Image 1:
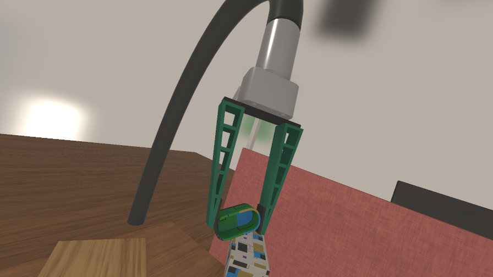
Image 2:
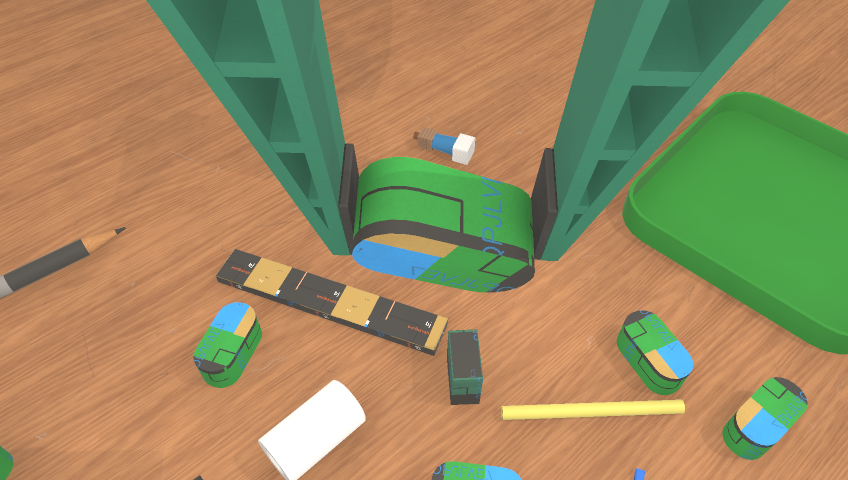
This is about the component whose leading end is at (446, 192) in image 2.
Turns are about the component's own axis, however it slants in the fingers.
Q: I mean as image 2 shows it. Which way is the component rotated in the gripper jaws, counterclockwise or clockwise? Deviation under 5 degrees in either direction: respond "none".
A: Clockwise
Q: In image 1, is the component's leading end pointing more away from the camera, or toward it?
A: Toward
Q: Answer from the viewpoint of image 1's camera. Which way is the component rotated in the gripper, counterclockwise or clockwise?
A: Counterclockwise
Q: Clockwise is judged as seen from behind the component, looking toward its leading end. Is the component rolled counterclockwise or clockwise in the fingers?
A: Clockwise
